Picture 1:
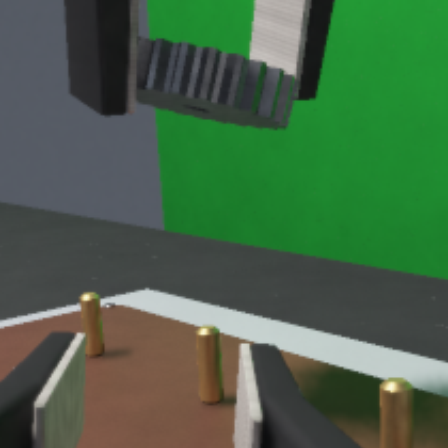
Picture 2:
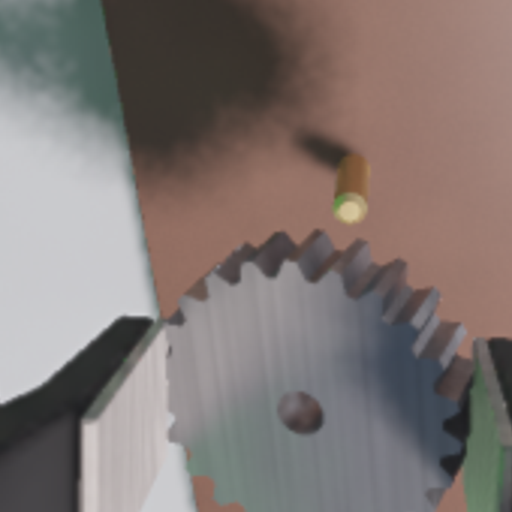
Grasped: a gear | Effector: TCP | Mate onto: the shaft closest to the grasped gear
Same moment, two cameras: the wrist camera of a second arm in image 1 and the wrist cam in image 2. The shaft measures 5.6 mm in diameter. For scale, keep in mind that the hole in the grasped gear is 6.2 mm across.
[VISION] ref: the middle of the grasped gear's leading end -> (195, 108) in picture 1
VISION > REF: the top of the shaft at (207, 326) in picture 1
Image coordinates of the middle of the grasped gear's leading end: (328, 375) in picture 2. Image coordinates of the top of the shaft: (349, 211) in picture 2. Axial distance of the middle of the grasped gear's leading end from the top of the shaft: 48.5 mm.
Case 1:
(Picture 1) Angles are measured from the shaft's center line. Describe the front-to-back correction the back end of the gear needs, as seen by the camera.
Leaning toward the camera

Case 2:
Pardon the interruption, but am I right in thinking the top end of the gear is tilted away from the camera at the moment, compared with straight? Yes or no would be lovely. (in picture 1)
Yes
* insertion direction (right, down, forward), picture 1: [0.07, 0.97, 0.25]
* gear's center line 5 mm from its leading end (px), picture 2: (314, 394)
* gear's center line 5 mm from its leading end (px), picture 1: (200, 85)

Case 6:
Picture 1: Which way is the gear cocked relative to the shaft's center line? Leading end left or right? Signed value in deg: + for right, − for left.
-16

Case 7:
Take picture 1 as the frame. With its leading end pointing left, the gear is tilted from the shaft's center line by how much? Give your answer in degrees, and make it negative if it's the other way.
16
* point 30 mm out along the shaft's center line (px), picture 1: (199, 195)
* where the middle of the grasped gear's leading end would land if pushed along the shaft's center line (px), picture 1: (209, 326)
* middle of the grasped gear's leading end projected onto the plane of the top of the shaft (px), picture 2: (346, 211)

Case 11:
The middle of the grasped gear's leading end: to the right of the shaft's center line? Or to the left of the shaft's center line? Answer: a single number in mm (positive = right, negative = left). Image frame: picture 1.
0.5
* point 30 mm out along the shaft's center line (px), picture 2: (340, 303)
